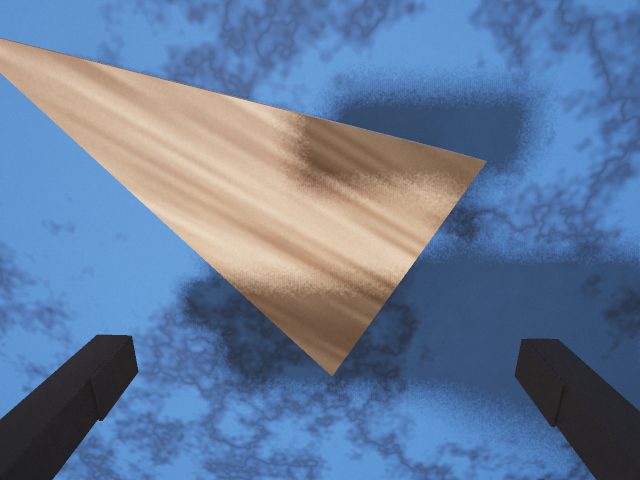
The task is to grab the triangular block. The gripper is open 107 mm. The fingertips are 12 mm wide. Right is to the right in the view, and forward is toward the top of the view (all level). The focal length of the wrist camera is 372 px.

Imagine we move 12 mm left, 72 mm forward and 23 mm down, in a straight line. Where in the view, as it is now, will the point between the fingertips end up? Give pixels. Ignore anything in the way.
(282, 84)

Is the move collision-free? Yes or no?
No

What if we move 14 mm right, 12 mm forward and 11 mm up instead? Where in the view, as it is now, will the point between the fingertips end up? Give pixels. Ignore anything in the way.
(384, 340)

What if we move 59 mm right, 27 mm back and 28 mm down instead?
(482, 374)
